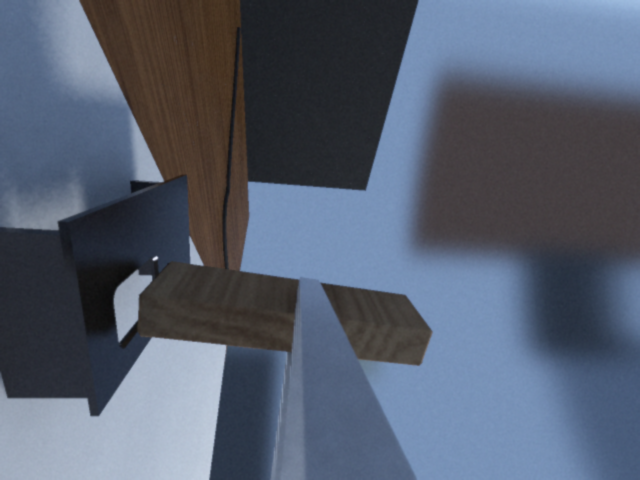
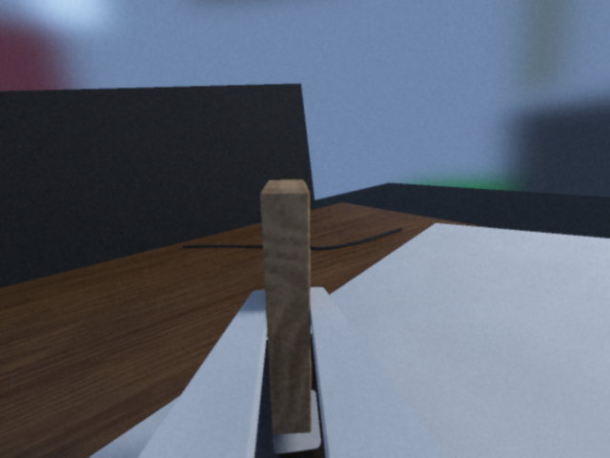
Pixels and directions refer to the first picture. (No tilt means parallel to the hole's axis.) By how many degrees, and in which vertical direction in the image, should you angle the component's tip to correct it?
5° down
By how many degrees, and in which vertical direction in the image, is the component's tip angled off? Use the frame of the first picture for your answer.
5° up
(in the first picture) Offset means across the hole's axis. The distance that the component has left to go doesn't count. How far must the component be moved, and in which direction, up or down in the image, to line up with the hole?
0.9 mm down
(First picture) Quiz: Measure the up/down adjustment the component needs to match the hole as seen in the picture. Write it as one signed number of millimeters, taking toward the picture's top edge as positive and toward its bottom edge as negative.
-0.9 mm
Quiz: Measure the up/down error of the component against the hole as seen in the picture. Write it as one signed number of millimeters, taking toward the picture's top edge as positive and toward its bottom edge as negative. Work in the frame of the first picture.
+0.9 mm
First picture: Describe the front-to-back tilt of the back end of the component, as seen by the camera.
Leaning away from the camera
